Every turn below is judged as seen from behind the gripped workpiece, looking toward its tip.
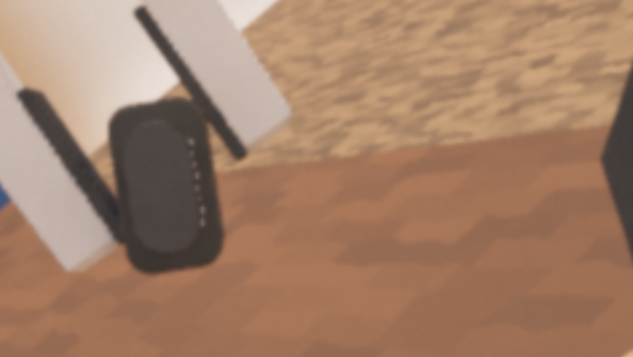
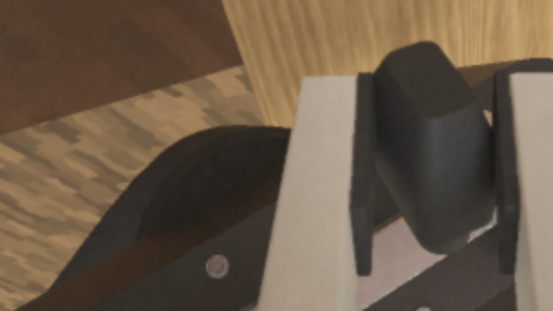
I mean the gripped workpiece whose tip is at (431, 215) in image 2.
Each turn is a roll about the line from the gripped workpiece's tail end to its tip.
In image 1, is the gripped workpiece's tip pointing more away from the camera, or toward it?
toward
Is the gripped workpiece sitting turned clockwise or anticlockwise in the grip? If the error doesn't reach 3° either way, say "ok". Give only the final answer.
anticlockwise
